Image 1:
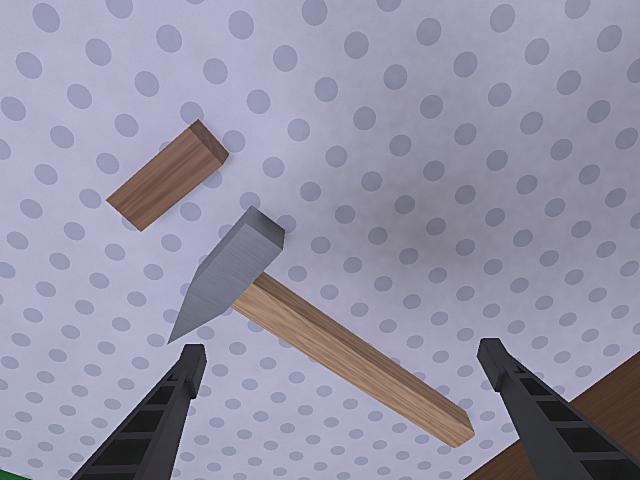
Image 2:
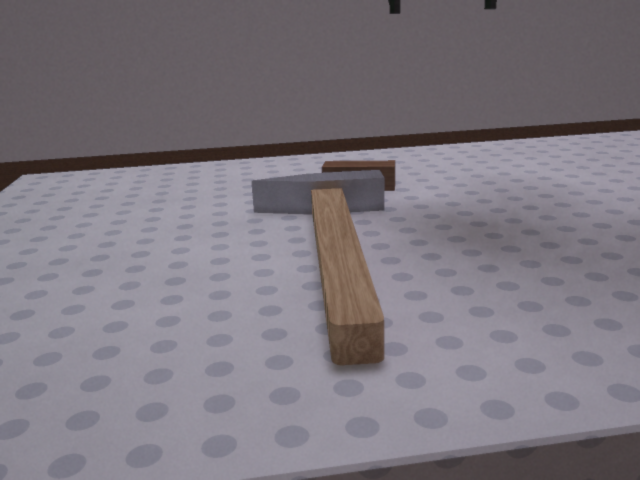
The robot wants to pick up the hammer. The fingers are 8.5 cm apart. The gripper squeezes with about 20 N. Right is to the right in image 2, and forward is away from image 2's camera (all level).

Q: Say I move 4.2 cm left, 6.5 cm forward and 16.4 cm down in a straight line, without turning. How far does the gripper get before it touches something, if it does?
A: About 15.2 cm
